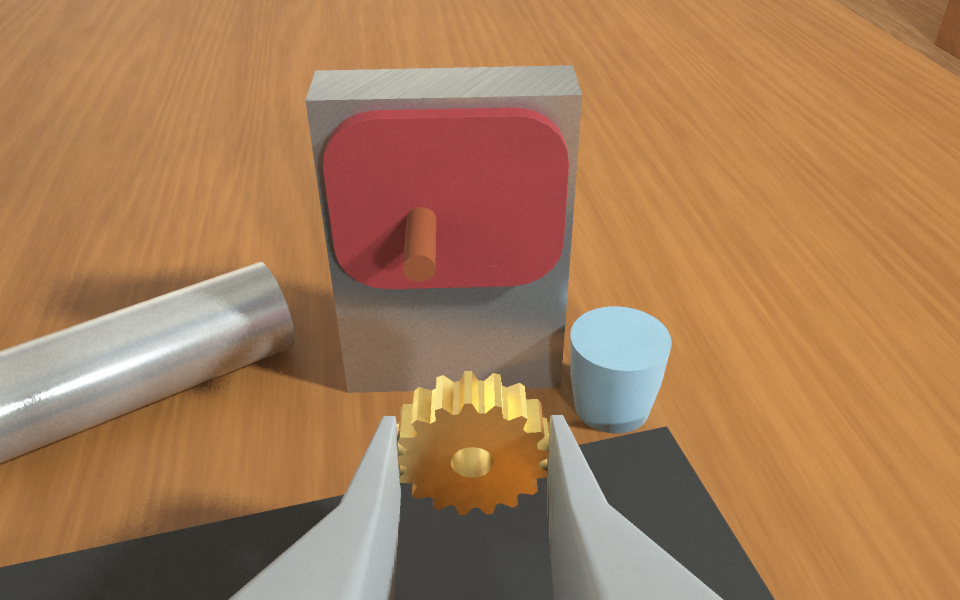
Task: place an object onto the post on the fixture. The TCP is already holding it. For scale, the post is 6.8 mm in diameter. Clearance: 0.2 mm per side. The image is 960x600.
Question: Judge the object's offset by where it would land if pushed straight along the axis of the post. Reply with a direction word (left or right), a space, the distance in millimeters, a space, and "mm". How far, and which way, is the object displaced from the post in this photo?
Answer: right 10.3 mm
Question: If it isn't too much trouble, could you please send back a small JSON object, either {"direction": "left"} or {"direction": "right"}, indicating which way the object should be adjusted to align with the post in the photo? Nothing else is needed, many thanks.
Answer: {"direction": "left"}
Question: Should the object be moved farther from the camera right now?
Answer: No
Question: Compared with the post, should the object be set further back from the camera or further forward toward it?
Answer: Further forward
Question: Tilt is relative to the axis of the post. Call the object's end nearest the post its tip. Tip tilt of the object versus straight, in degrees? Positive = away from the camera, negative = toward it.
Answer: +3°
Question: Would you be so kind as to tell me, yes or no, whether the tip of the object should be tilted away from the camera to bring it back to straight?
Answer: No
